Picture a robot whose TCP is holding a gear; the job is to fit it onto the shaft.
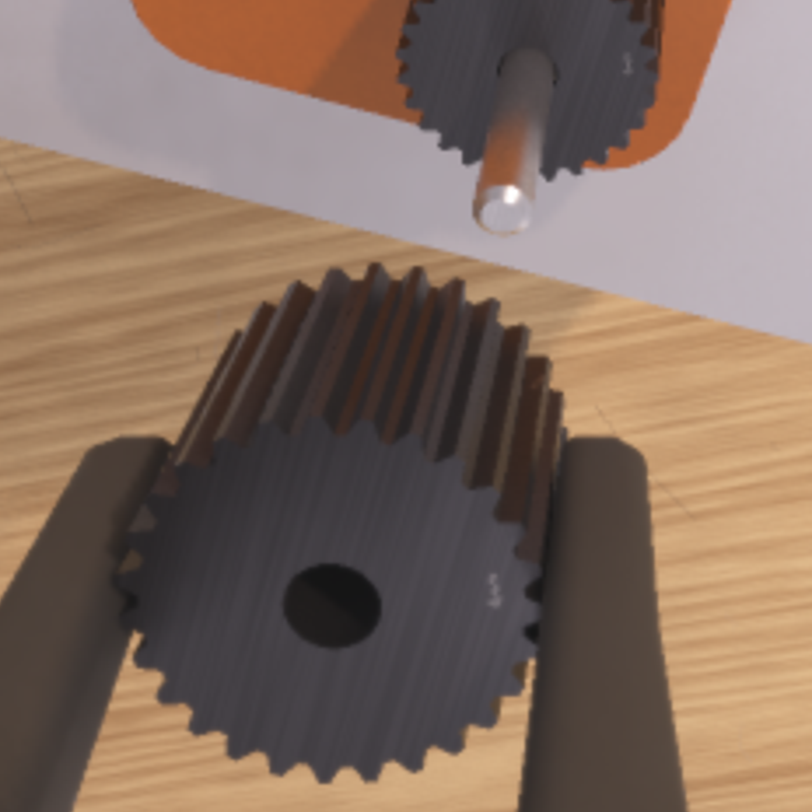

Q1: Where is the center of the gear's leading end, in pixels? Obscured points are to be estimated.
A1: [388, 428]
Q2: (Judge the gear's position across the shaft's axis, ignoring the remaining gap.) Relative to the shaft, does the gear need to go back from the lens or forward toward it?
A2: Back from the lens, 3 mm.
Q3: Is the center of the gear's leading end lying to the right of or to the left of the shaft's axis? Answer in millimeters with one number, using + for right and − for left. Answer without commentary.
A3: -5
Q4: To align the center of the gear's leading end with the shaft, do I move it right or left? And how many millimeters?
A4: Right, 5 mm
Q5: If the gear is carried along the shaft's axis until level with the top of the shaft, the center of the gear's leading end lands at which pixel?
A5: [447, 176]
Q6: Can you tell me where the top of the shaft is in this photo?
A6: [500, 216]
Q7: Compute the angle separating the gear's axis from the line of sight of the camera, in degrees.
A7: 29.4 degrees
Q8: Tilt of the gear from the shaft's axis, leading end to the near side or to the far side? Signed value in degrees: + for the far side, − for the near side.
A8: 13.0
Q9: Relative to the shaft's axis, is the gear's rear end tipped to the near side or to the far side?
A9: Near side
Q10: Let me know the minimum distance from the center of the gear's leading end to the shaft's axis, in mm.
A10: 6 mm
